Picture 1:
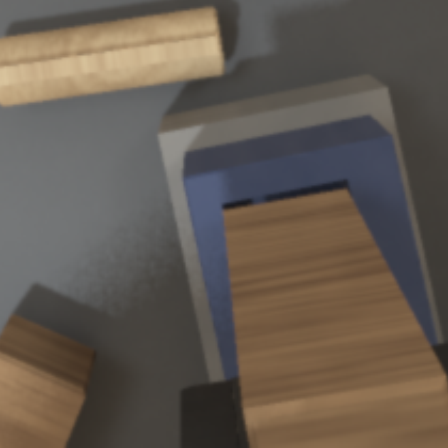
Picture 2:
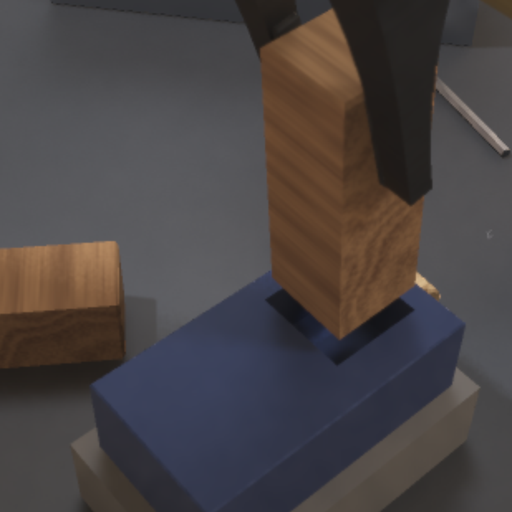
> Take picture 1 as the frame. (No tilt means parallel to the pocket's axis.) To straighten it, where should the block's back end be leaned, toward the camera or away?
It should be leaned toward the camera.
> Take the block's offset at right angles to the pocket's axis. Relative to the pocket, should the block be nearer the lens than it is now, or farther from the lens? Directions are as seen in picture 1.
Farther
